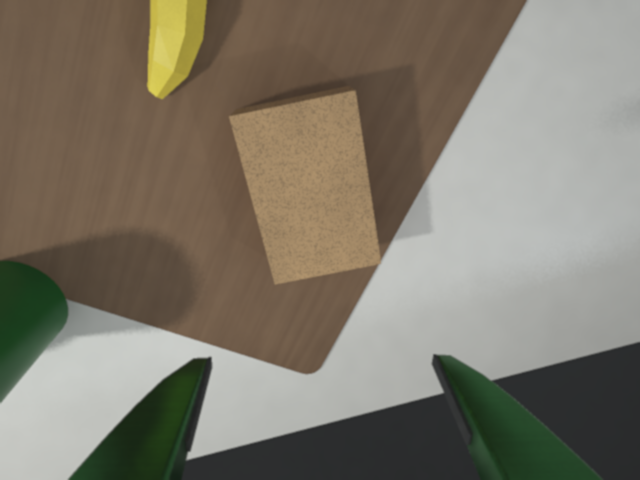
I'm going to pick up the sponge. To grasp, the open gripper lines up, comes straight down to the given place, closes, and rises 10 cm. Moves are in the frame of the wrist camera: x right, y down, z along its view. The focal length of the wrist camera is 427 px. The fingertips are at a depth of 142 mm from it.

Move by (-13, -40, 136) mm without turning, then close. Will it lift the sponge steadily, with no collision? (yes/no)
no
